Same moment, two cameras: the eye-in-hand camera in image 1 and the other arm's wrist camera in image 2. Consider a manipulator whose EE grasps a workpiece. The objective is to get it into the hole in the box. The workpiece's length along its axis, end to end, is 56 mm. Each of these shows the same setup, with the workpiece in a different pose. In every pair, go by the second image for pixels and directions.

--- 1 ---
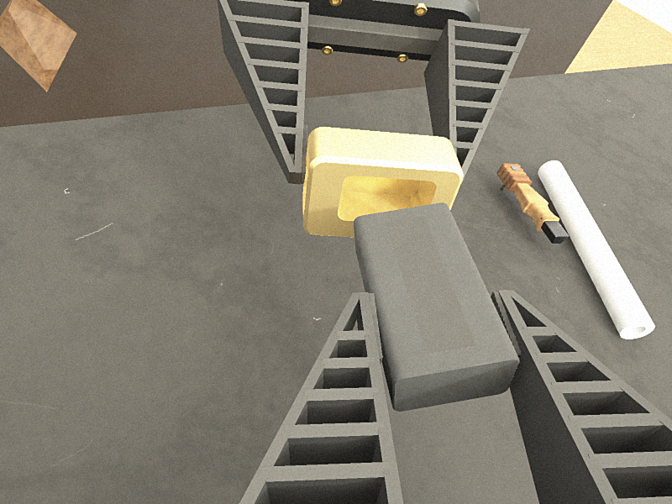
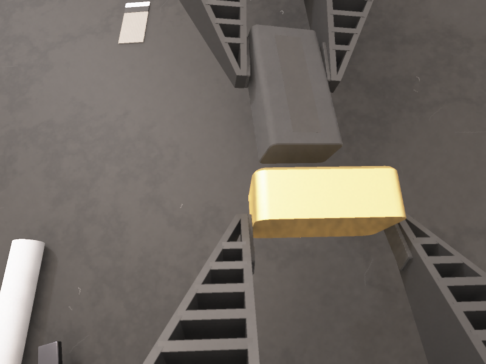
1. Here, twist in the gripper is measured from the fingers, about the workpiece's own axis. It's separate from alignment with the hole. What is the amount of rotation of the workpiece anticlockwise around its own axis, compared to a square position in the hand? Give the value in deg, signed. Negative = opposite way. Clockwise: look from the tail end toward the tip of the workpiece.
7
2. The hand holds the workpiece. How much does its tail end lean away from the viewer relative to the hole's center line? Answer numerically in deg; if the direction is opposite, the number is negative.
-1
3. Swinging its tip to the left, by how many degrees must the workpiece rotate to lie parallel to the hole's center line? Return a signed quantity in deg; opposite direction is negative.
5
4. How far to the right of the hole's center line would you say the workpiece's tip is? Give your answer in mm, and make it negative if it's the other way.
-3.9
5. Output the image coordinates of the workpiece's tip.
[300, 154]
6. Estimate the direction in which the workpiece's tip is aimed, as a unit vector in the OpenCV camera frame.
[0.12, 0.94, -0.33]

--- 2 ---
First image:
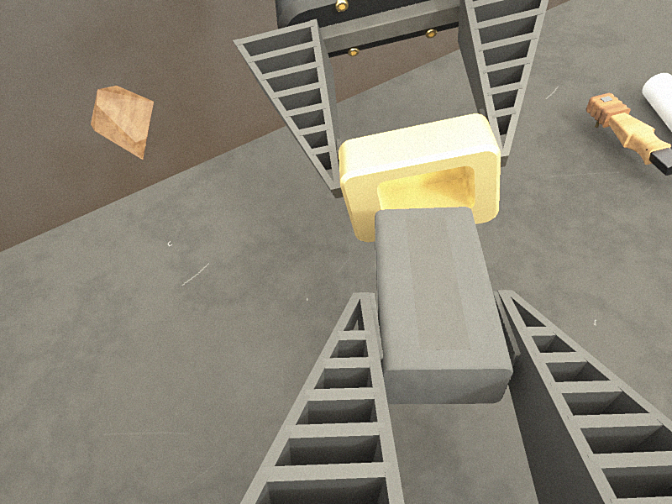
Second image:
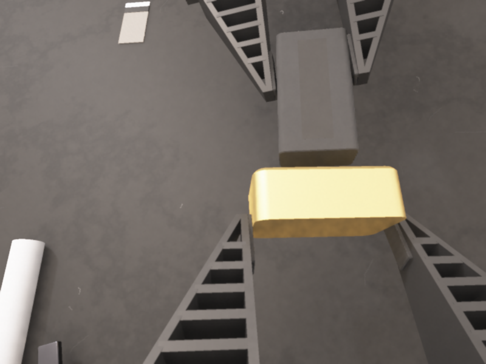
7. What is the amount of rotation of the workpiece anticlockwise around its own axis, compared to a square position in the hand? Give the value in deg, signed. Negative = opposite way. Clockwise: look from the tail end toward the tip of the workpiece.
6
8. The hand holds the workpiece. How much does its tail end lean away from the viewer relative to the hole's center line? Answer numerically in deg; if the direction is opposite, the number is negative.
-2
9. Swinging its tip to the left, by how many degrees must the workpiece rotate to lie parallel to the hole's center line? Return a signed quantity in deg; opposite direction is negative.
-3
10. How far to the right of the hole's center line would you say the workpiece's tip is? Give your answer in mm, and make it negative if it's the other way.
2.4
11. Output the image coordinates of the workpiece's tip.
[316, 159]
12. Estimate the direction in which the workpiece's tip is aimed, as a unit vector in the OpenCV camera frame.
[-0.01, 0.95, -0.30]

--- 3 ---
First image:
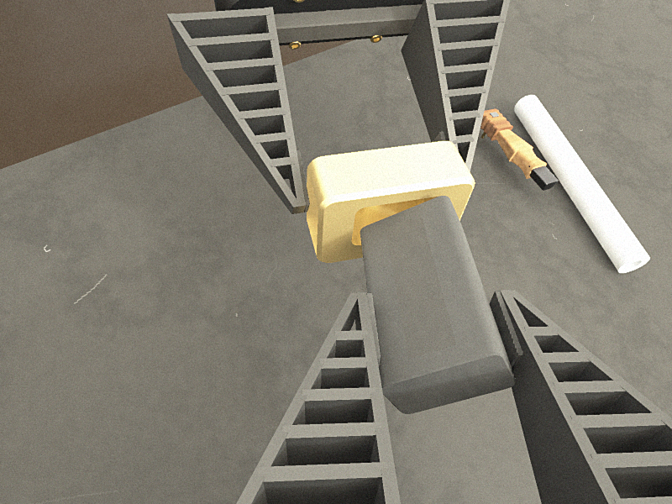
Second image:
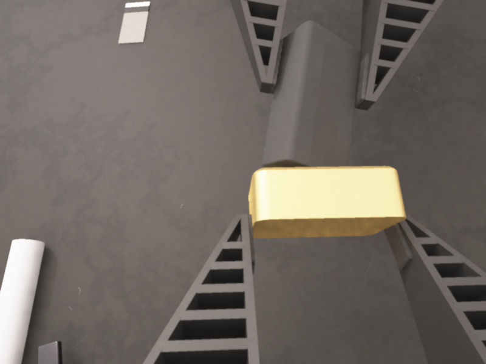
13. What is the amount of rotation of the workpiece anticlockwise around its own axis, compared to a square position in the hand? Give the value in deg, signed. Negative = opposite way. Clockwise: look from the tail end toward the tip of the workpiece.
29
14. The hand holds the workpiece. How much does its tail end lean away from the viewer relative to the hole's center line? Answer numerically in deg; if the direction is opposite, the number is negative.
-5
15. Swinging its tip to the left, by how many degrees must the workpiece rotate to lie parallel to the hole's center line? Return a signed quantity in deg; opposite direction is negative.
-13
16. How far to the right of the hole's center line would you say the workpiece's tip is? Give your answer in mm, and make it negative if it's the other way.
-3.1
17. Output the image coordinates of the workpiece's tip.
[303, 173]
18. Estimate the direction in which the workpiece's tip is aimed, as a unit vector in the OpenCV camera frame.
[-0.17, 0.96, -0.20]
